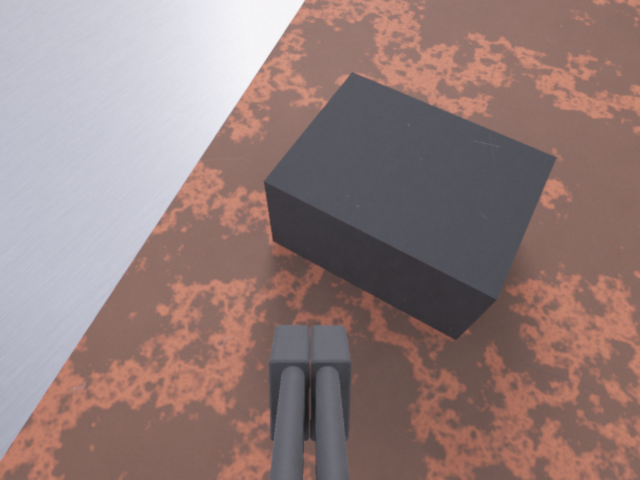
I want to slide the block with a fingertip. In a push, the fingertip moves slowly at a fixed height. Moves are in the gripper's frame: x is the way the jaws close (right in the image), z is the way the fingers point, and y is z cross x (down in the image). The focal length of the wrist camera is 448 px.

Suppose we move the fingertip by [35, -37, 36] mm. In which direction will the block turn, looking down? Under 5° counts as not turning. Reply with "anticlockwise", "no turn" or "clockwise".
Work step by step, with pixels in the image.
The push goes from [310, 361] to [413, 210].
In the image, it goes mostly up.
The center of mass is at [402, 202]. Projected to the push's height, it's at [411, 176].
The push's line passes right of the center of mass.
Pushing up, right of the center of mass, turns it counterclockwise.
Answer: anticlockwise
